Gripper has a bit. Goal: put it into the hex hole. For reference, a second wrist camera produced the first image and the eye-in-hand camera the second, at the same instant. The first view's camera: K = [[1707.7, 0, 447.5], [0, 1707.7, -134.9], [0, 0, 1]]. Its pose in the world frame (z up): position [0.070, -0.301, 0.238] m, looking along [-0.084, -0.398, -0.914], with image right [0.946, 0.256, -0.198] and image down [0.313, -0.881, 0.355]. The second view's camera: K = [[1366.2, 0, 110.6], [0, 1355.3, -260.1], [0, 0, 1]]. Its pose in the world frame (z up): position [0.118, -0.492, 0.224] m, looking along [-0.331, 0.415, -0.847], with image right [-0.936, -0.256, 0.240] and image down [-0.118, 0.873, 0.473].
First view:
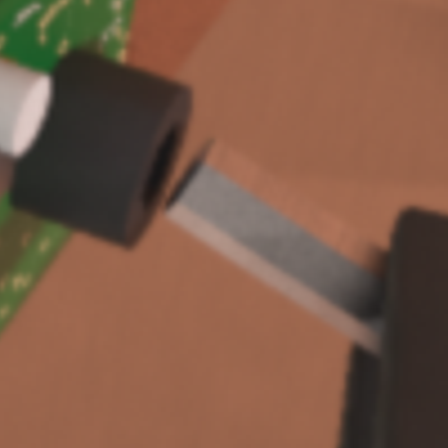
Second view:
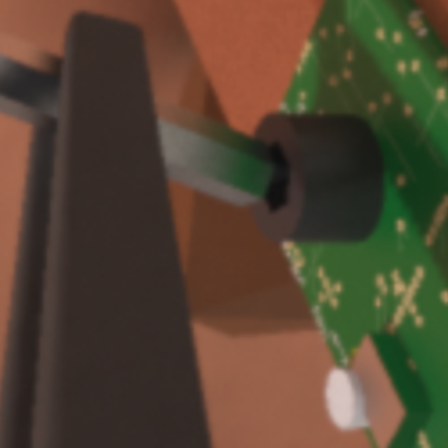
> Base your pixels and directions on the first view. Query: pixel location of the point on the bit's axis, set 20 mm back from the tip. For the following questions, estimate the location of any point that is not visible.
(377, 300)

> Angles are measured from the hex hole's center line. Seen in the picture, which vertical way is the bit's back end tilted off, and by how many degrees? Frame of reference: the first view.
Down, 14°

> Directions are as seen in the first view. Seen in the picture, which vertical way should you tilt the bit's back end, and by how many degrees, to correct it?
Up, 14°

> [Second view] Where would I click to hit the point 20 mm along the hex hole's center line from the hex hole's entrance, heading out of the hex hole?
(112, 174)

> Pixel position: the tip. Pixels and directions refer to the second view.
(256, 175)

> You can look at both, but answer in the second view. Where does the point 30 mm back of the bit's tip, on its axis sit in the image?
(41, 88)

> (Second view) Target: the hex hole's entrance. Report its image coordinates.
(274, 176)

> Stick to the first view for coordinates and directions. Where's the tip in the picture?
(185, 173)

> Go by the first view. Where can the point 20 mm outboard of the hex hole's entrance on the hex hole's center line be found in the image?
(381, 244)

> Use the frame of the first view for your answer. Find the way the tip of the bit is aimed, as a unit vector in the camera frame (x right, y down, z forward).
[-0.81, -0.57, -0.11]

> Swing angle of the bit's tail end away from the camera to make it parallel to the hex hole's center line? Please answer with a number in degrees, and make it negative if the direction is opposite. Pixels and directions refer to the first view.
-15

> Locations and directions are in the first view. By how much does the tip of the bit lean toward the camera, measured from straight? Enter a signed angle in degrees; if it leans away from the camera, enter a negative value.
15°

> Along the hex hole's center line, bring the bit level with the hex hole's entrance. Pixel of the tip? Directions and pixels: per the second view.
(273, 175)

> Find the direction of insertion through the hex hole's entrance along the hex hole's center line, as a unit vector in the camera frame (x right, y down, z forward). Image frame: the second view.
[0.94, 0.12, 0.33]

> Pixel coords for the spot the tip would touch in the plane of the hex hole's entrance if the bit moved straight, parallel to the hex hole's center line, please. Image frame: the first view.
(161, 164)

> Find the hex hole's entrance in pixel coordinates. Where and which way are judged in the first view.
(160, 167)
